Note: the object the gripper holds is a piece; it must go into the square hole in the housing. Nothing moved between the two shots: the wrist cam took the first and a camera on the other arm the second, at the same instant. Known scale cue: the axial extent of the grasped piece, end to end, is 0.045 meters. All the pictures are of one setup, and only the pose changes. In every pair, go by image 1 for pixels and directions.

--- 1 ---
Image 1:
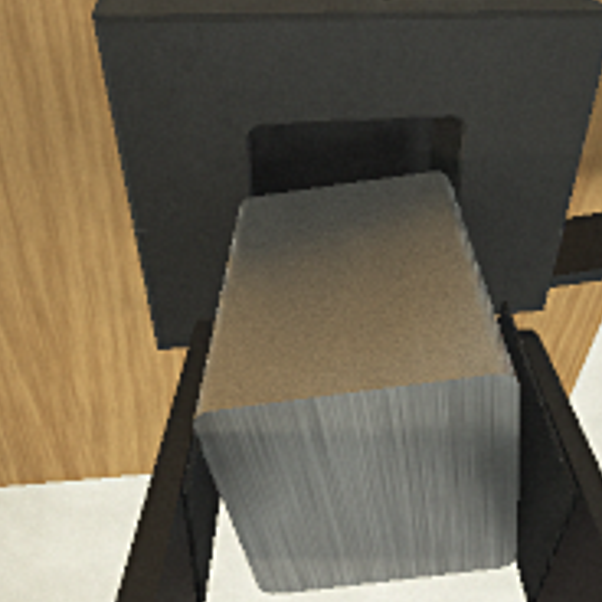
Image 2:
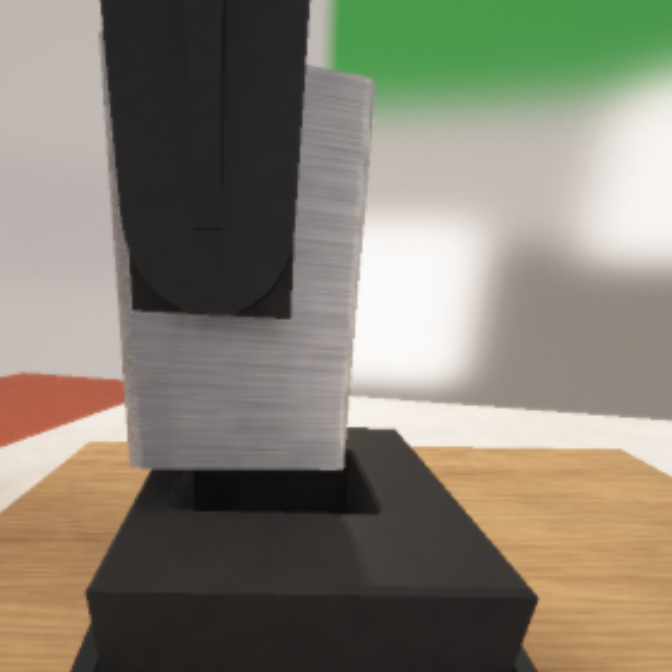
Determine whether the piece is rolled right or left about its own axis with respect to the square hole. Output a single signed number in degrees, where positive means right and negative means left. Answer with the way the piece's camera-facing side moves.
-9
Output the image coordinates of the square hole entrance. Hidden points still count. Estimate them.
(357,222)

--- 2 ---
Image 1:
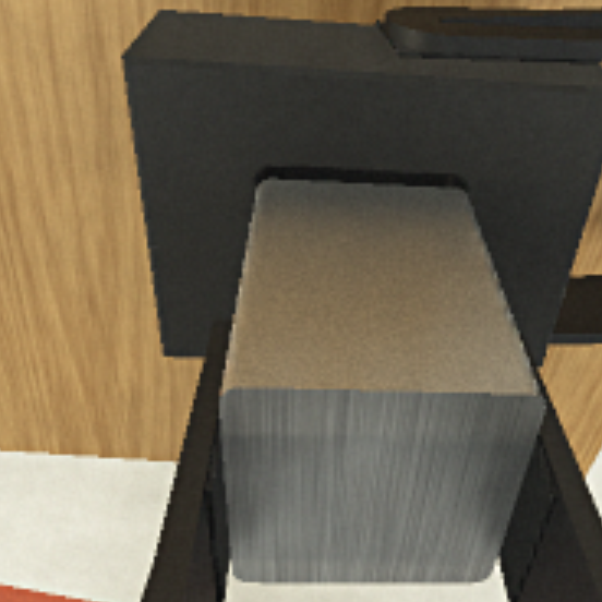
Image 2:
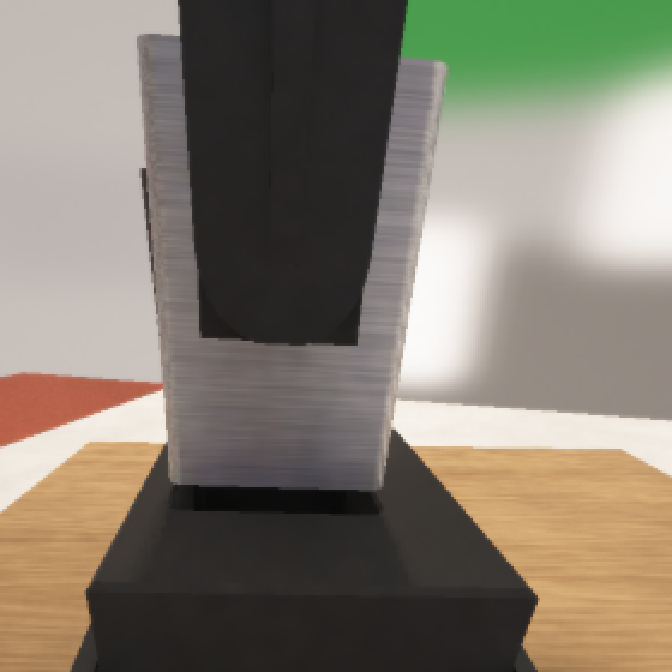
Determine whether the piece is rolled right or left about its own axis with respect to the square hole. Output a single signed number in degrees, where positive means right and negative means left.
0
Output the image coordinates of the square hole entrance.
(356,263)
